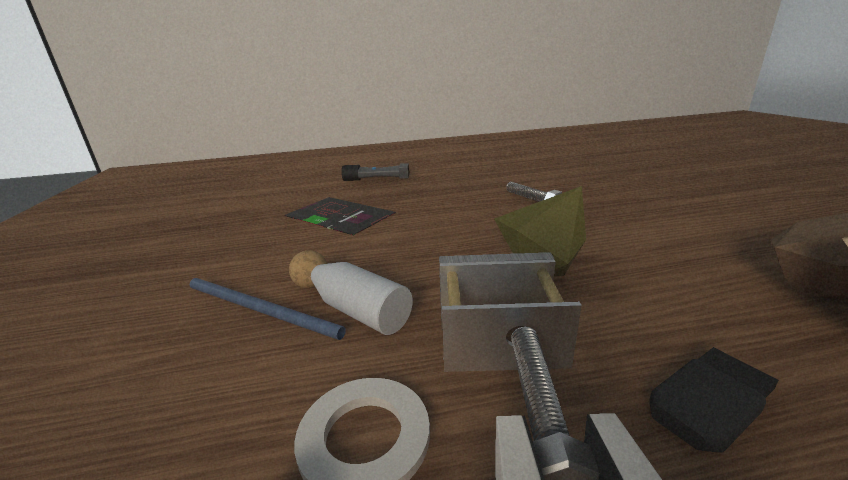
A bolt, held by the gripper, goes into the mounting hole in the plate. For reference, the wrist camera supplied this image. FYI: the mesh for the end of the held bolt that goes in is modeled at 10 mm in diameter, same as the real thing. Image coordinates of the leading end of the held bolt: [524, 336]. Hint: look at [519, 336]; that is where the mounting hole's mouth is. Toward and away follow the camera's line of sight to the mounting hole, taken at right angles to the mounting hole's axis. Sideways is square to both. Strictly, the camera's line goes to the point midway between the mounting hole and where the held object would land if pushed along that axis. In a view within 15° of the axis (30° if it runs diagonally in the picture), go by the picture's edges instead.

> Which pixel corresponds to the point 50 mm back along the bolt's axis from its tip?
[558, 463]
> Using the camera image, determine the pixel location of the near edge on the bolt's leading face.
[521, 326]
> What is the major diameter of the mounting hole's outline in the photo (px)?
27 px
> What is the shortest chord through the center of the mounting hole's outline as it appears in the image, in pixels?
21 px
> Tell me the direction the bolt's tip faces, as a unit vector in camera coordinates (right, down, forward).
[0.06, -0.42, 0.90]
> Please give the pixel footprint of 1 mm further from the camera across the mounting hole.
2.0
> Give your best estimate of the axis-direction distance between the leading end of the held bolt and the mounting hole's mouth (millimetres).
6.9 mm
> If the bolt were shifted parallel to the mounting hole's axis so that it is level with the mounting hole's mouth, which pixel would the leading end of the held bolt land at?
[520, 325]
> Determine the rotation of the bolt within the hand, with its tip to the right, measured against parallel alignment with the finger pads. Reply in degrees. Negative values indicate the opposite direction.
3
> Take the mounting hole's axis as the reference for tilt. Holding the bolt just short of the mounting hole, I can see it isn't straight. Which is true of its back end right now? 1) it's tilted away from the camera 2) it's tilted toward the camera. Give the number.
2
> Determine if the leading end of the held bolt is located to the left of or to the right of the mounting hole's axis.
right
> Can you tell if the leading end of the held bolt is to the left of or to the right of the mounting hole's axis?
right
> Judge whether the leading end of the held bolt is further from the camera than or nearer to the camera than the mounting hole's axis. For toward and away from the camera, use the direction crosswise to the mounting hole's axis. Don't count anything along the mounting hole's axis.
nearer
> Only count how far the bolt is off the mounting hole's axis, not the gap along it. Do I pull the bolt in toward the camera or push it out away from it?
Push it out away from the camera, 5.4 mm.
